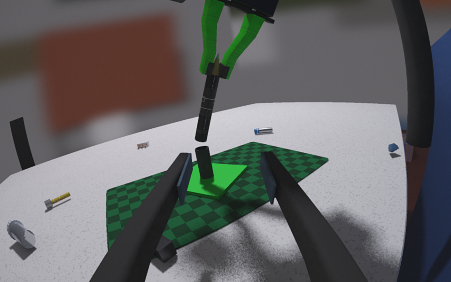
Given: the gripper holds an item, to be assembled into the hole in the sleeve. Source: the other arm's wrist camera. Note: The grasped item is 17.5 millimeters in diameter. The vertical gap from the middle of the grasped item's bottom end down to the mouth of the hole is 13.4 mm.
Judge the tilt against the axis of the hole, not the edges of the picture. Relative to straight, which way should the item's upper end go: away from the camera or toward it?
Its upper end should go away from the camera.
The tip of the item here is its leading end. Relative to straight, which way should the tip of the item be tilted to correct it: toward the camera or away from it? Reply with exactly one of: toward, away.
toward
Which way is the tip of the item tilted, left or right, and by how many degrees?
Left, 20 degrees
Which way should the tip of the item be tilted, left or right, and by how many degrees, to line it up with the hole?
Right, 20 degrees
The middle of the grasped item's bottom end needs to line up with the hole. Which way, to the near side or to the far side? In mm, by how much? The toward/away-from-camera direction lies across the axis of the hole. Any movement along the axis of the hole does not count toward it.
Unclear from this view: probably between 9.0 mm to the near side and 14.0 mm to the far side. I'd look again from closer, or from another side.
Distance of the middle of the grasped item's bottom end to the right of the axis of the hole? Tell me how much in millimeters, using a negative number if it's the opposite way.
0.3
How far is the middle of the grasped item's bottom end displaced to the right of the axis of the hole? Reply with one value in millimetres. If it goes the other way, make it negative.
0.3
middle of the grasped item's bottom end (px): (200, 140)
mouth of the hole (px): (201, 147)
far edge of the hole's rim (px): (201, 146)
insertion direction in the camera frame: [0.14, 0.96, 0.26]
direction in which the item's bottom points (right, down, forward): [-0.21, 0.93, 0.29]
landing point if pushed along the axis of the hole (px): (202, 149)
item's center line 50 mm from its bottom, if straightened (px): (194, 105)
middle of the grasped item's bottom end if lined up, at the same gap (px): (200, 139)
